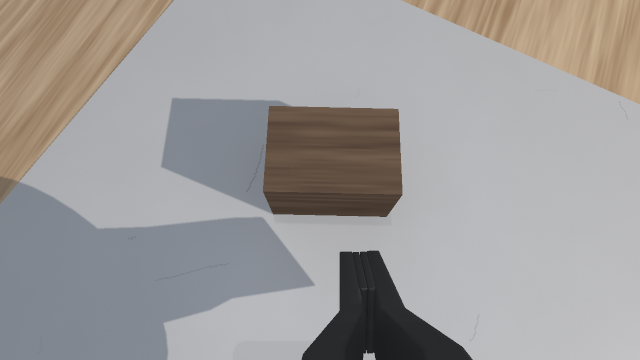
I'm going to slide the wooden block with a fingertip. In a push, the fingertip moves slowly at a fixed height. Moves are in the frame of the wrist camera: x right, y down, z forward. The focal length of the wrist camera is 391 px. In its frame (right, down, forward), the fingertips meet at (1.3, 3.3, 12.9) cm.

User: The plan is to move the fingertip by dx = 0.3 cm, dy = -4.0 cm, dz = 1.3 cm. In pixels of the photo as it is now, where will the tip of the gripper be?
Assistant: (364, 163)

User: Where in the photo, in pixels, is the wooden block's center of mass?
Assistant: (331, 165)

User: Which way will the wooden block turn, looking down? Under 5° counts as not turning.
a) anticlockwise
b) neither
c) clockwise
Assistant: a

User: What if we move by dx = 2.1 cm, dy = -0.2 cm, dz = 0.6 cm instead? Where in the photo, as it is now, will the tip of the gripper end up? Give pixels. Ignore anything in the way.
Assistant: (418, 272)
